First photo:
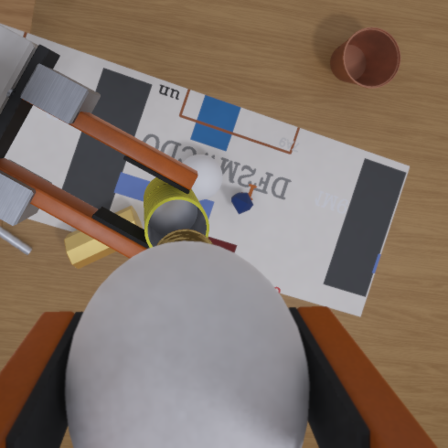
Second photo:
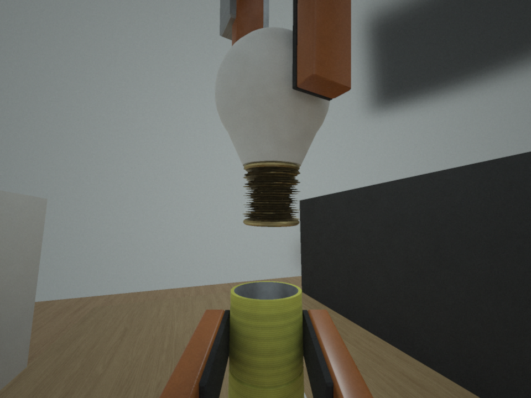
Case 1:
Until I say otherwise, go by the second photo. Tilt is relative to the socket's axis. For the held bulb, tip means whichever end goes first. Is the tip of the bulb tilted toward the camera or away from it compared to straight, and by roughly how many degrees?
Away from the camera, 7°

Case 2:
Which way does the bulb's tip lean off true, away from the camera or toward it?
Away

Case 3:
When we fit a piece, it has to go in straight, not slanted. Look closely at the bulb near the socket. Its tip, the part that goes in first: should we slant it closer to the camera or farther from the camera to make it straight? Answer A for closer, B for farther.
A

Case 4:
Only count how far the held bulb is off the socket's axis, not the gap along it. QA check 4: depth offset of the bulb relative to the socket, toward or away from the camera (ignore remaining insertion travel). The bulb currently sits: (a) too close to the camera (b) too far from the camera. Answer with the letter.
b

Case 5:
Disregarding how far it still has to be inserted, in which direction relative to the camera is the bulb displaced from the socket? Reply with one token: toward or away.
away

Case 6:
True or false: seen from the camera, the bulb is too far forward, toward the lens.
False

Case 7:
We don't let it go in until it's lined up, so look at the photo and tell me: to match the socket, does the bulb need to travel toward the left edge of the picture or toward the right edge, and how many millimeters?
Toward the left edge, 2.2 mm

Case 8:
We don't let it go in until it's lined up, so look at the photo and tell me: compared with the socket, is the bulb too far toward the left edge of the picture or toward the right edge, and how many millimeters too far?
Toward the right edge, 2.2 mm

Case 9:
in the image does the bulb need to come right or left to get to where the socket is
left
